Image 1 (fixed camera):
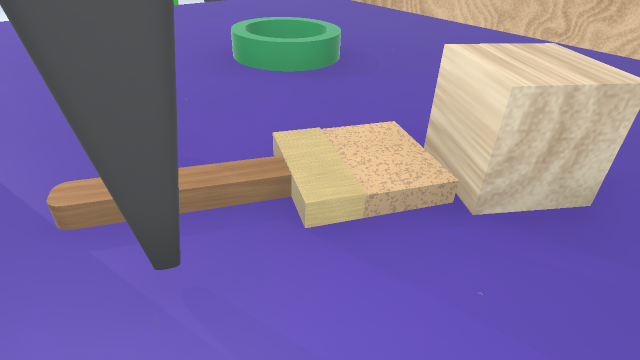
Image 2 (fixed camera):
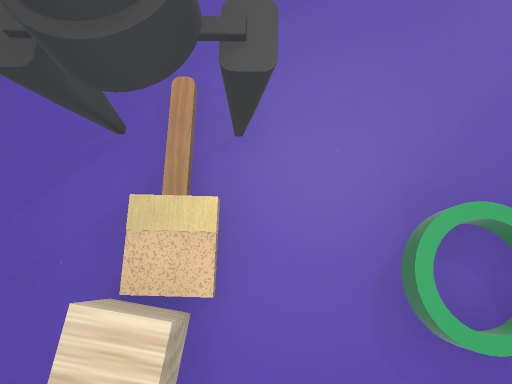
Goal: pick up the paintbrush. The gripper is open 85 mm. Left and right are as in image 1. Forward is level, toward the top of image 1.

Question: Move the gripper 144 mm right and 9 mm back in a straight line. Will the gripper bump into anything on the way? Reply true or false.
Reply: true
